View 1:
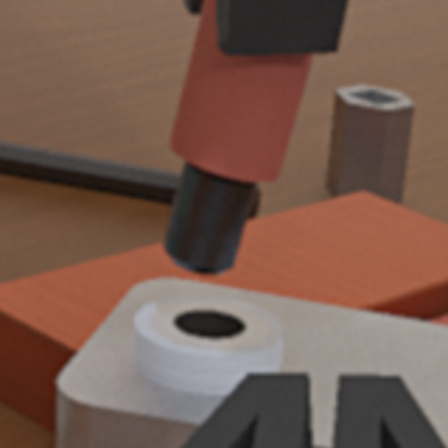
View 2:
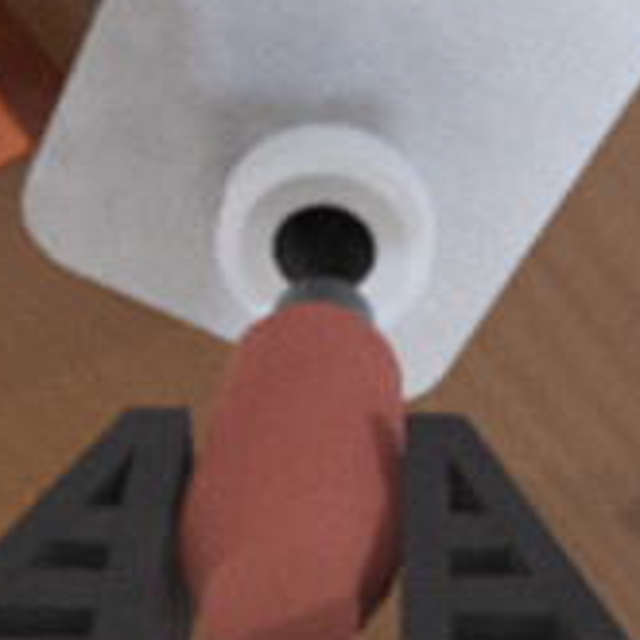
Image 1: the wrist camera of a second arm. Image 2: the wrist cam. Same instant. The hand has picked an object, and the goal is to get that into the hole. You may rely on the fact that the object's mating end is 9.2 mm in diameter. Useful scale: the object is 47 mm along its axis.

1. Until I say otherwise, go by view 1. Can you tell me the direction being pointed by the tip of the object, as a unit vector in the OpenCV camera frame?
[-0.32, 0.86, 0.40]
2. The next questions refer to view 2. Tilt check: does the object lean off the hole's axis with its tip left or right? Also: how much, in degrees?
1° right
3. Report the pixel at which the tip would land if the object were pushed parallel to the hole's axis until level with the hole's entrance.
[328, 273]
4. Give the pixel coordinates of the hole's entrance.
[324, 250]
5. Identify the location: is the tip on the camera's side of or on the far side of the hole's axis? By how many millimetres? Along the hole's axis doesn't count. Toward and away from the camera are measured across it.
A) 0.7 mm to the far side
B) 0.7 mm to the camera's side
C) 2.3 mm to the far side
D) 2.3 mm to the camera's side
C
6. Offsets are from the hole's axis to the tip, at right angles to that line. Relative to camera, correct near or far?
Near
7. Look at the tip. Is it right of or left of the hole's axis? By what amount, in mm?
0.6 mm right
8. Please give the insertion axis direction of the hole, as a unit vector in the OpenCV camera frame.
[-0.01, -0.63, 0.77]
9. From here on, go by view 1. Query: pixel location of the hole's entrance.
[209, 324]
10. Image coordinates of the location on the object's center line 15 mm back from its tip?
[226, 152]
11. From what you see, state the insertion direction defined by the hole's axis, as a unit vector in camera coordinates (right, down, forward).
[-0.14, 0.86, 0.49]
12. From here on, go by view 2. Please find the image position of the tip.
[324, 322]
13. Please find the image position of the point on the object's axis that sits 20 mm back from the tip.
[309, 419]
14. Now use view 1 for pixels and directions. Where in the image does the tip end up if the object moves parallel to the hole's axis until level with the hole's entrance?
[192, 326]
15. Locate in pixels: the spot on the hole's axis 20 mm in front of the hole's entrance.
[219, 175]
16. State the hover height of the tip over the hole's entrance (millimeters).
8.3
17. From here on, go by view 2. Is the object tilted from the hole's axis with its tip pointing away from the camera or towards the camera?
Away
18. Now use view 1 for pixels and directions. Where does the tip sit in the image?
[196, 265]
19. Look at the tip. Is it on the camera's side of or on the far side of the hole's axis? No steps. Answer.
Camera's side
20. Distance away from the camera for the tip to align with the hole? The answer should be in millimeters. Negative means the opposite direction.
0.9
